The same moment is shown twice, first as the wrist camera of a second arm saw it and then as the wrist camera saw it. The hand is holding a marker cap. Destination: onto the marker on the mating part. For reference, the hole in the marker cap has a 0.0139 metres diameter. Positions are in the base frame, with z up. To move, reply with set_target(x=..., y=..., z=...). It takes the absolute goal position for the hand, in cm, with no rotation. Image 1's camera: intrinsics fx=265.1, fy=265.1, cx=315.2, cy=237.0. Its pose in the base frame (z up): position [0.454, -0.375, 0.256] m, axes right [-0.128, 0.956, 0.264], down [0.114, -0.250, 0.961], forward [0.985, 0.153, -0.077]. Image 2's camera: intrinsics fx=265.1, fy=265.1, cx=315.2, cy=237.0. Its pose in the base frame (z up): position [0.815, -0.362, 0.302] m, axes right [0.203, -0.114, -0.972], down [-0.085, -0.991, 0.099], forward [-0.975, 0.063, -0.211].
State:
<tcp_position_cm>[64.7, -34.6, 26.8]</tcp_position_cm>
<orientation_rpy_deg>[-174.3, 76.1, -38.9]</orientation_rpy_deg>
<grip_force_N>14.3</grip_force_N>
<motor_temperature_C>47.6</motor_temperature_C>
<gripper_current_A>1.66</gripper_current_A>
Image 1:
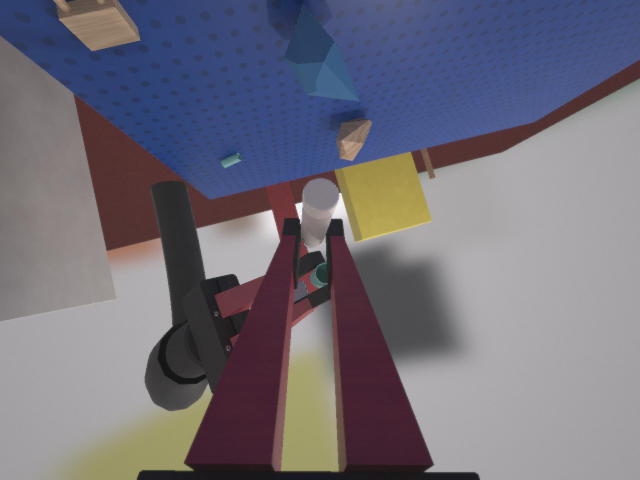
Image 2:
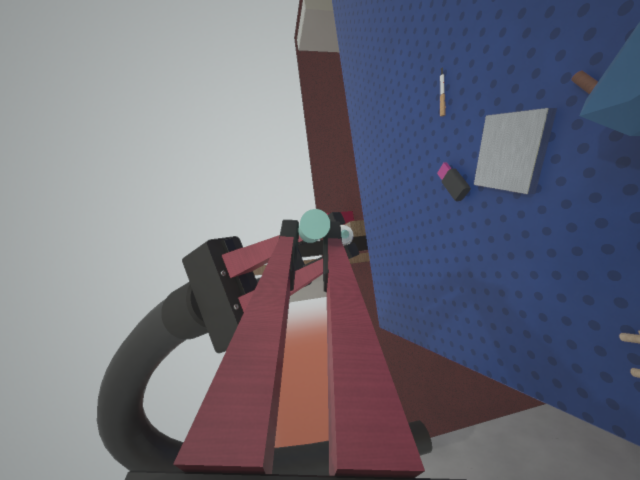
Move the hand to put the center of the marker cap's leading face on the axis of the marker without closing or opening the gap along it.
set_target(x=65.2, y=-35.0, z=24.5)
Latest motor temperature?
47.6 C
